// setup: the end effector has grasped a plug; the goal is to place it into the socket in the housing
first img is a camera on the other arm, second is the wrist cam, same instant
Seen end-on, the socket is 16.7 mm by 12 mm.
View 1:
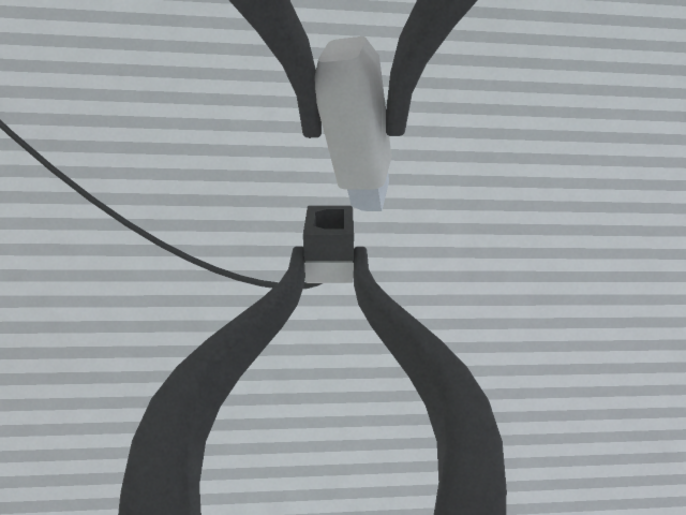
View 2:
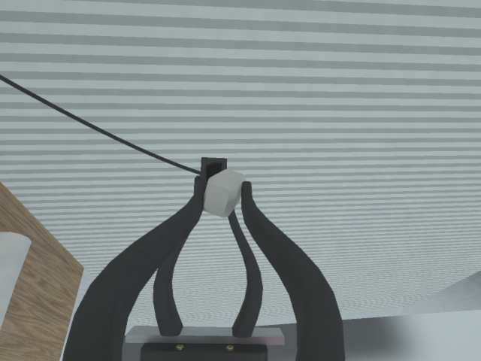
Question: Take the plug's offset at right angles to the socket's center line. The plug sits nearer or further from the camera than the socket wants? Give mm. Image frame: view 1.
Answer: Nearer, 8 mm.
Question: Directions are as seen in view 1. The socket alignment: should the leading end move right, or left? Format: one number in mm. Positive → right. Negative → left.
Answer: -16
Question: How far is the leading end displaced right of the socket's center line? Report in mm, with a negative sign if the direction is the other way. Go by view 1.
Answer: +16
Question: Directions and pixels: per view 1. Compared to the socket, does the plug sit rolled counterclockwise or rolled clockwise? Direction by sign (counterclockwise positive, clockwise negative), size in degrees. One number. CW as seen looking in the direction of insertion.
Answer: -15
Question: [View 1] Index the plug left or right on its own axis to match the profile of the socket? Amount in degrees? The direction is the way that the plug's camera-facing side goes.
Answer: 15 deg right
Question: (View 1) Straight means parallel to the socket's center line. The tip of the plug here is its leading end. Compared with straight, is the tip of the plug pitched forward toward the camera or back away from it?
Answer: The tip is pitched back away from the camera.
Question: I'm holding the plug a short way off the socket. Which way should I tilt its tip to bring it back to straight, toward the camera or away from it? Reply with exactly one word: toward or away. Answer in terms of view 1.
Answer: toward
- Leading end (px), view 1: (370, 196)
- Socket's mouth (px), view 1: (329, 218)
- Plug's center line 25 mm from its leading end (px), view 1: (358, 136)
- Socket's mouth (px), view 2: (213, 173)
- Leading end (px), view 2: (234, 183)
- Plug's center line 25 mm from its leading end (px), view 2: (227, 190)
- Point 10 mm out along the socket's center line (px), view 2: (212, 171)
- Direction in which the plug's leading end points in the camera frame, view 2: [0.15, -0.15, 0.98]
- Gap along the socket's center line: 14 mm
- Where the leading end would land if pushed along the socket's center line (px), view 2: (233, 184)
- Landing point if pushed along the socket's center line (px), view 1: (368, 228)
